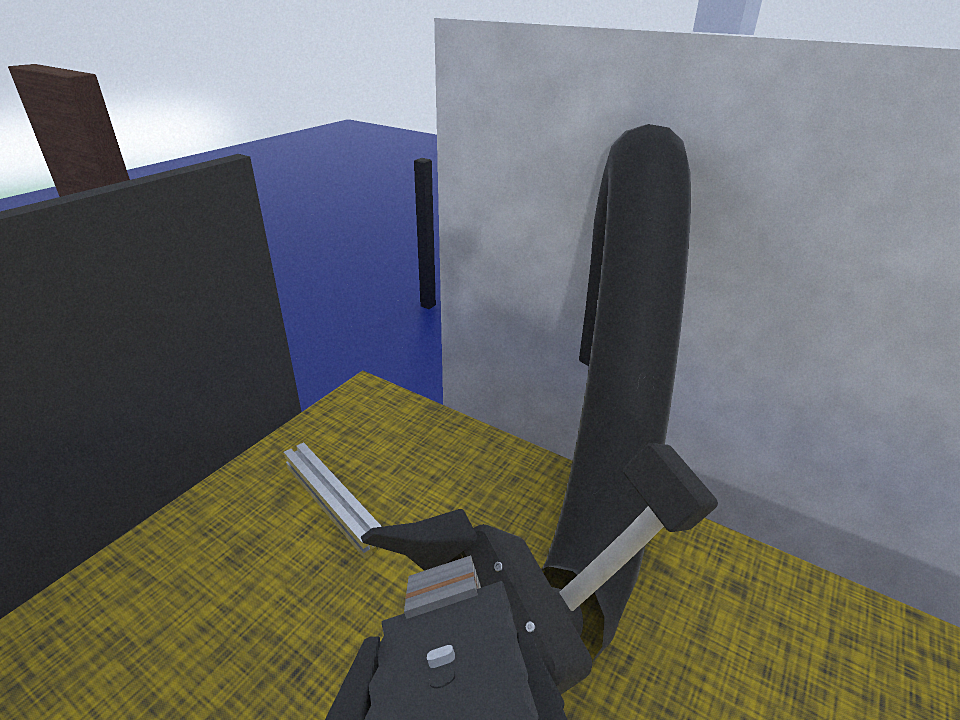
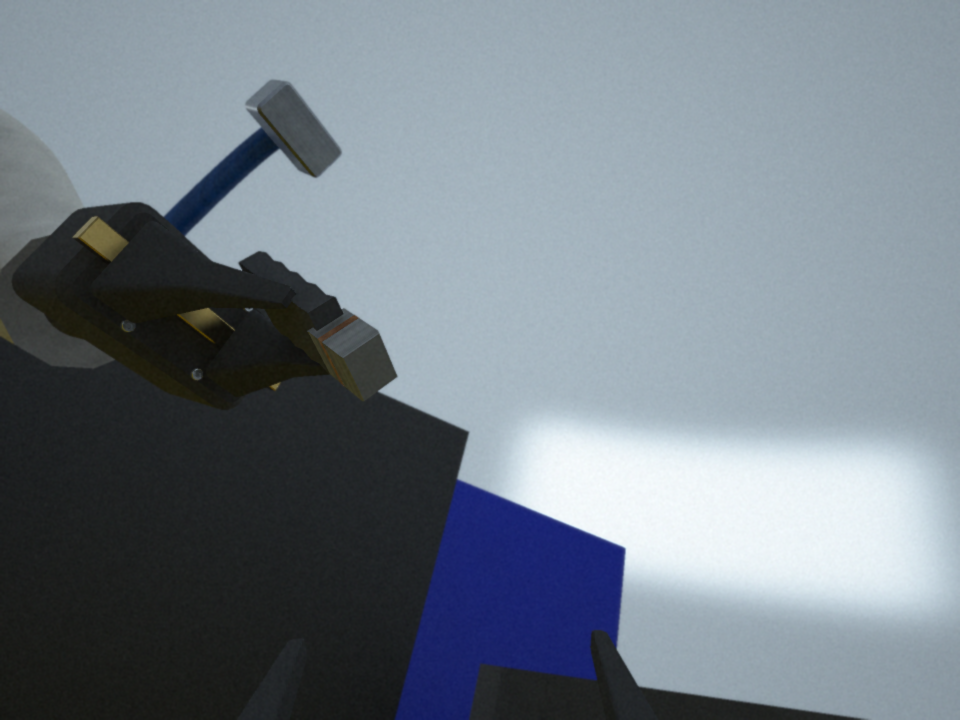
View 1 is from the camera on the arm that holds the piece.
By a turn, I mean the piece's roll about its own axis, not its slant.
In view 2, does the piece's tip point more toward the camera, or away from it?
toward
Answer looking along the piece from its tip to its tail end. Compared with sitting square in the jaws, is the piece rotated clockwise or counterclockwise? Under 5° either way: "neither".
clockwise
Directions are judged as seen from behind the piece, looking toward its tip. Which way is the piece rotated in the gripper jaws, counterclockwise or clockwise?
counterclockwise
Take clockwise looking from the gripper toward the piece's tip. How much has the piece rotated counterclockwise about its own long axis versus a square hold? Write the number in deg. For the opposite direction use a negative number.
+16
